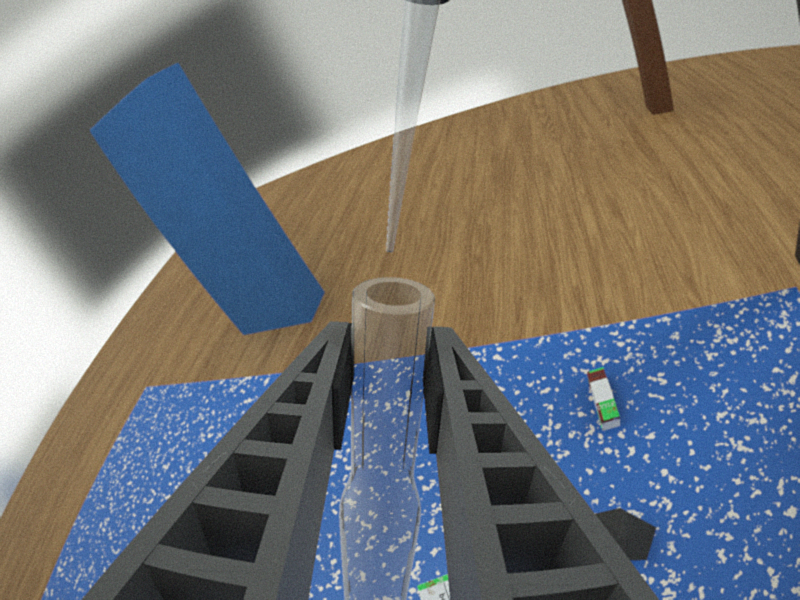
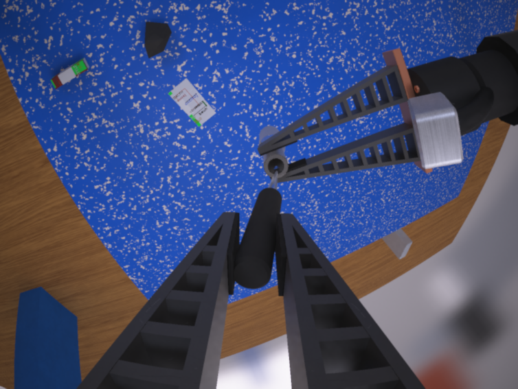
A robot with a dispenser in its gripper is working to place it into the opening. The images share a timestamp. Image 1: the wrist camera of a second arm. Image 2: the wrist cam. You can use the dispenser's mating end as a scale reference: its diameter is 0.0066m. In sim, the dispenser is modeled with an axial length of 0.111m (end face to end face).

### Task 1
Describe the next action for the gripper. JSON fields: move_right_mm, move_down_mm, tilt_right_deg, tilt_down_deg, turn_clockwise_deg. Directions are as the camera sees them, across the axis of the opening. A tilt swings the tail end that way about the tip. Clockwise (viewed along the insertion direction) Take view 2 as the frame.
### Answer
{"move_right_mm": 0.0, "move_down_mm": -1.5, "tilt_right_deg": 7, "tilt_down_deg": 1, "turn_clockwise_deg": 0}
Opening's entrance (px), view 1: x=393, y=293
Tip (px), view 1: x=389, y=251
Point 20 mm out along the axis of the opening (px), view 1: x=400, y=193
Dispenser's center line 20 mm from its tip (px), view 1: x=402, y=146
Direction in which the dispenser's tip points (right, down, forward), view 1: [-0.13, 0.93, 0.34]
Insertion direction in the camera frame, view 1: [-0.07, 0.89, 0.44]
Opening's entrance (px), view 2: x=276, y=166
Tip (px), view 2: x=276, y=171
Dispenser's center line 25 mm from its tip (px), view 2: x=273, y=183
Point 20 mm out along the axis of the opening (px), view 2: x=277, y=174
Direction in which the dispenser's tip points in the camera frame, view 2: [0.11, -0.33, 0.94]
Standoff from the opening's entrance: 8 mm
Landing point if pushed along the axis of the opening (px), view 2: x=275, y=168
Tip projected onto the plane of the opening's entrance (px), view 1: x=387, y=291
